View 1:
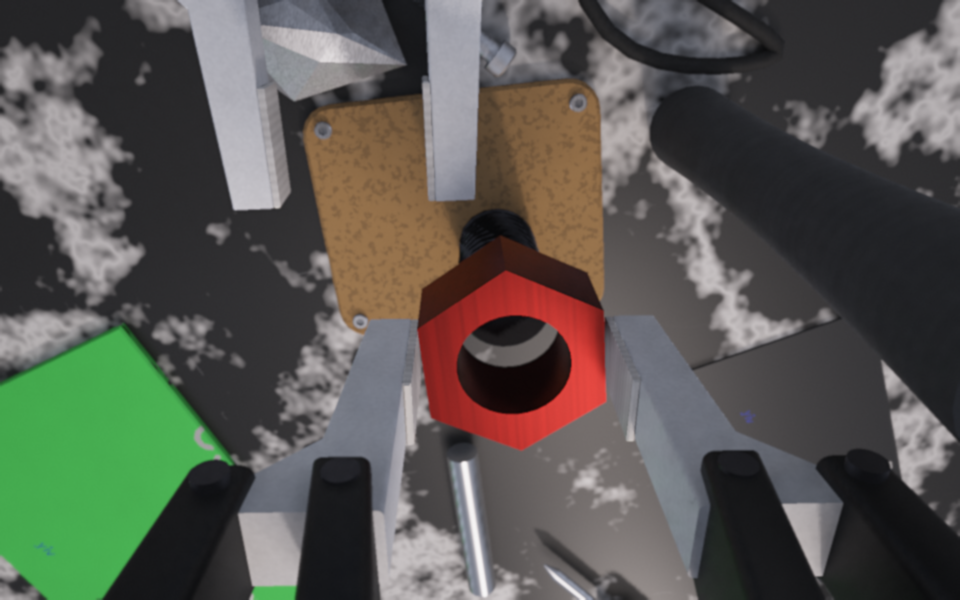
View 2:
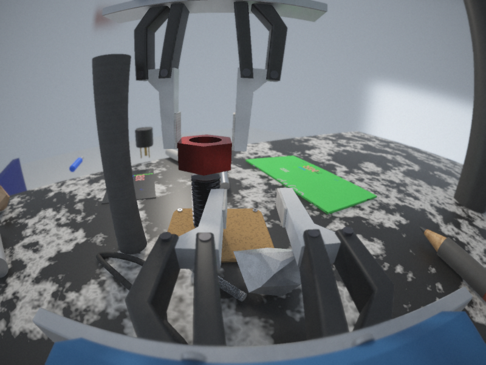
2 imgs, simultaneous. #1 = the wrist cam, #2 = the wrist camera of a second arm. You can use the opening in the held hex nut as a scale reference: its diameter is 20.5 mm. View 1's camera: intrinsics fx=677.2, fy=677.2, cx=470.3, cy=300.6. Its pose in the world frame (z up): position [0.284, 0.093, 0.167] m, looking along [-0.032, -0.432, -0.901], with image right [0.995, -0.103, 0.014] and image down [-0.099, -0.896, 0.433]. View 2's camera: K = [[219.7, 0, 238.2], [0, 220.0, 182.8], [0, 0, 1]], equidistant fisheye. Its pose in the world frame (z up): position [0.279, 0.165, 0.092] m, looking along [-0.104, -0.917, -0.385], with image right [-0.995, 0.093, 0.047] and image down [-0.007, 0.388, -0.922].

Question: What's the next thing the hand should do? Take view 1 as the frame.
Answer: It's lined up and straight, so slide it straight on.
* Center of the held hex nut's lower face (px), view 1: (507, 322)
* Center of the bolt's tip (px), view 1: (505, 307)
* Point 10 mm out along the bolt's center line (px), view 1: (508, 330)
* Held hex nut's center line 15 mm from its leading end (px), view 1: (513, 360)
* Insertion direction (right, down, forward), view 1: [-0.01, -0.43, 0.90]
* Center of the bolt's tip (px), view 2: (205, 175)
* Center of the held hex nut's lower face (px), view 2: (205, 165)
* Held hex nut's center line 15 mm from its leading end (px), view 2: (205, 142)
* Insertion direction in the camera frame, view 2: [-0.05, 0.92, 0.39]
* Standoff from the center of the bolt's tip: 6.8 mm
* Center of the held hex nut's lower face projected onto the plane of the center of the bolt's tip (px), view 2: (205, 175)
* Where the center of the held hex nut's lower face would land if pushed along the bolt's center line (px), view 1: (505, 307)
